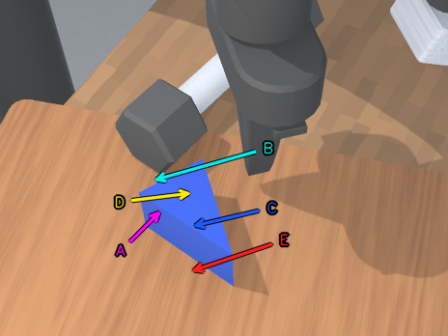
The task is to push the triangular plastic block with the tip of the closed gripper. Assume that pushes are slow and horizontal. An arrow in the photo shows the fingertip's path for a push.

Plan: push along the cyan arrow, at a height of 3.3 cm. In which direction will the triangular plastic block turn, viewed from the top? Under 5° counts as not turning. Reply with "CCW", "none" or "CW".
CCW
